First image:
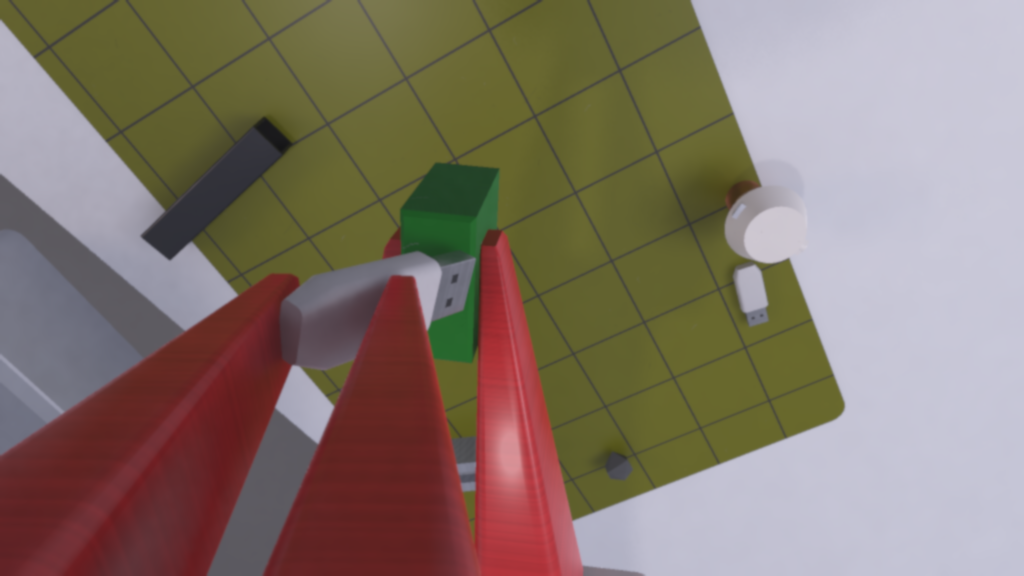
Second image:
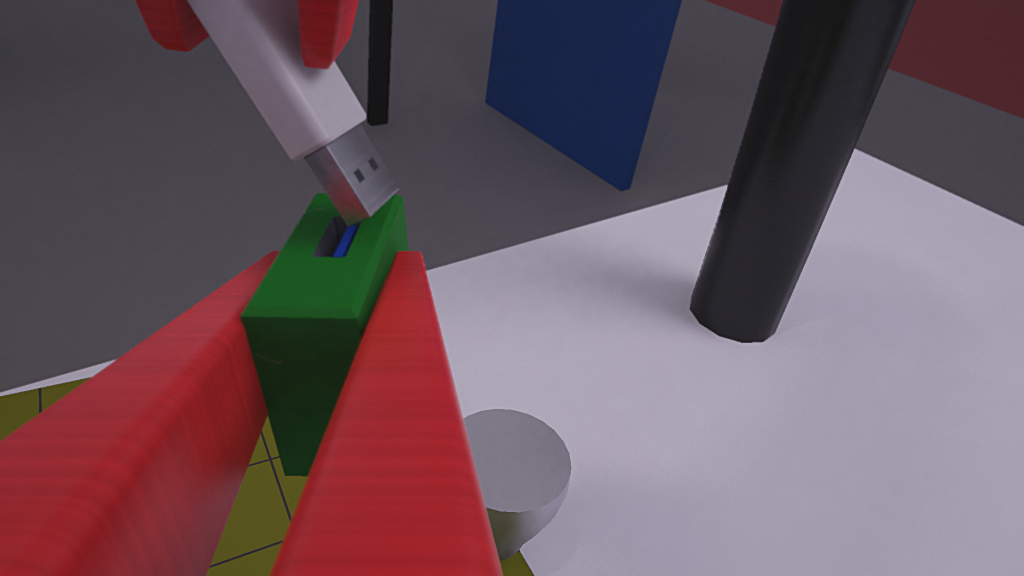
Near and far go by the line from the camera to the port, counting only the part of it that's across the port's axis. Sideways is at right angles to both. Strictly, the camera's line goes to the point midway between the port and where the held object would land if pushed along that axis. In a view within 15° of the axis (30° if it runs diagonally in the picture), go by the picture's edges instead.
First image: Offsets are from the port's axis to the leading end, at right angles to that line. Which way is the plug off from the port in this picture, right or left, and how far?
Right, 4 mm

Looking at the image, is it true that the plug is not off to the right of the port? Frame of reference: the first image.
No

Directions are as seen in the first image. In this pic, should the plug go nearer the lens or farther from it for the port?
Farther

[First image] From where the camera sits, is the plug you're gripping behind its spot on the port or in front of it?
In front

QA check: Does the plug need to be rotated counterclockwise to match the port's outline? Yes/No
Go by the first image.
Yes

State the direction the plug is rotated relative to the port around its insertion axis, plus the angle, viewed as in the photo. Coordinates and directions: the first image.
clockwise, 9°

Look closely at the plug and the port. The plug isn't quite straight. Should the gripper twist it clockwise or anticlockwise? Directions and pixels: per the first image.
anticlockwise

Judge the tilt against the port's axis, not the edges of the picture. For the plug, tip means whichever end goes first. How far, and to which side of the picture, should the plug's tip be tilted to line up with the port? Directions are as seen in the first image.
30° to the left

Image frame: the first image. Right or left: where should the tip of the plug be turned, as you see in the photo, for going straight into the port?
left

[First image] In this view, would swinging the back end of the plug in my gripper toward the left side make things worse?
Yes

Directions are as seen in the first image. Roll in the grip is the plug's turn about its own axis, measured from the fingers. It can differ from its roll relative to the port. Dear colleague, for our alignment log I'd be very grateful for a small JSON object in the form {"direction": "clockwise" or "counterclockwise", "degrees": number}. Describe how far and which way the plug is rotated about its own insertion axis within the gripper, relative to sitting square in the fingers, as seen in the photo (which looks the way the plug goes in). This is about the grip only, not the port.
{"direction": "clockwise", "degrees": 16}
